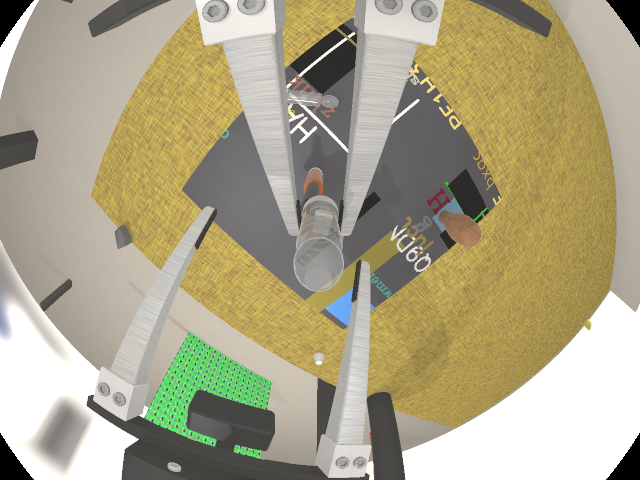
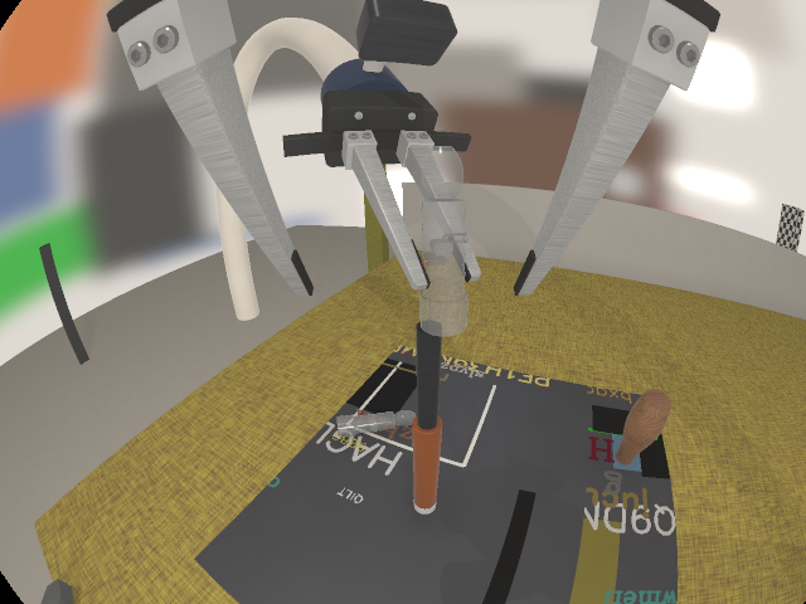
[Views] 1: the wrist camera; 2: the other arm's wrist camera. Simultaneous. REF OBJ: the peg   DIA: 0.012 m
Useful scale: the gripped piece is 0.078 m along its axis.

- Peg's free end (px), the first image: [310, 208]
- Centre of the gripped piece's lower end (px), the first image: [320, 212]
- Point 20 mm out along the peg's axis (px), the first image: [308, 218]
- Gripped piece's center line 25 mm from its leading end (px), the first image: [320, 225]
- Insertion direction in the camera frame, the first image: [0.00, -0.39, 0.92]
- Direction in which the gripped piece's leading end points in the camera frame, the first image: [0.01, -0.36, 0.93]
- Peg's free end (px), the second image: [429, 326]
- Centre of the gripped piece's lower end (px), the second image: [443, 325]
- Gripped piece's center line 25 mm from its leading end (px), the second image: [443, 273]
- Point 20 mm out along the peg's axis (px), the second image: [429, 286]
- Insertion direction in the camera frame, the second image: [0.01, 0.91, 0.42]
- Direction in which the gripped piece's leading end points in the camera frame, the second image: [0.04, 0.92, 0.39]
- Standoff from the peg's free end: 0.5 mm
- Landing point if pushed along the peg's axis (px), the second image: [443, 326]
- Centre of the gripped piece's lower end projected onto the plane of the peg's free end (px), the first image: [320, 212]
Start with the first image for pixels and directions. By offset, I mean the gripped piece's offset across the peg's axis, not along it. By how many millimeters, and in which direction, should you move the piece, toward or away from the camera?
2.1 mm toward the camera
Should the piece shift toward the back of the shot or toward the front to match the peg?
Toward the front
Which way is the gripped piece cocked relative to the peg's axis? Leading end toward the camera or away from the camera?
Away
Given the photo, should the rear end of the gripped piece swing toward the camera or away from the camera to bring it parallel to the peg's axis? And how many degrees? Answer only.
Away, 2 deg
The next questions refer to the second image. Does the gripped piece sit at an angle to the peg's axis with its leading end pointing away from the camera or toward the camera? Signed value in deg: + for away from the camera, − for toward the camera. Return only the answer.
-2
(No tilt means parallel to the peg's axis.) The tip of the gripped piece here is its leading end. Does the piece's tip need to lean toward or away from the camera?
It needs to lean away from the camera.
